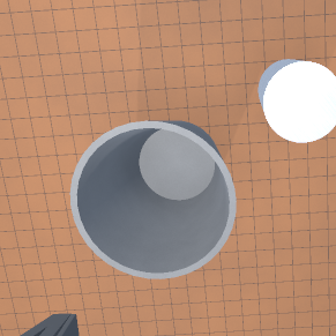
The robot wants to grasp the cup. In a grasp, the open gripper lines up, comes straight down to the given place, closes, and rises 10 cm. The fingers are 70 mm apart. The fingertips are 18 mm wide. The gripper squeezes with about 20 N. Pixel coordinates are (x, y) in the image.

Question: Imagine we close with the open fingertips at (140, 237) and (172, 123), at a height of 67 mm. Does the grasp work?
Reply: No.
